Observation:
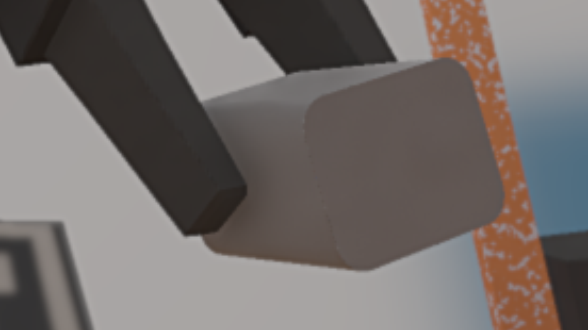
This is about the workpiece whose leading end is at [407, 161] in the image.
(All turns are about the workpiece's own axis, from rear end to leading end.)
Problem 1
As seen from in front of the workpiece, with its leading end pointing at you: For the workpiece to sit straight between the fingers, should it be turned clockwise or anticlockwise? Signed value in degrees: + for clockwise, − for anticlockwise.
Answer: +7
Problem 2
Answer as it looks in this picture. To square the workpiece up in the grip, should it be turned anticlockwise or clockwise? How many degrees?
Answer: Clockwise, 7°
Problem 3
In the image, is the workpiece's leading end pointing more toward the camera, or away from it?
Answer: Toward
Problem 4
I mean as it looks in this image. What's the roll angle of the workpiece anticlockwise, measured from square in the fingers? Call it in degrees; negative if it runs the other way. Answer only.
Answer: +7
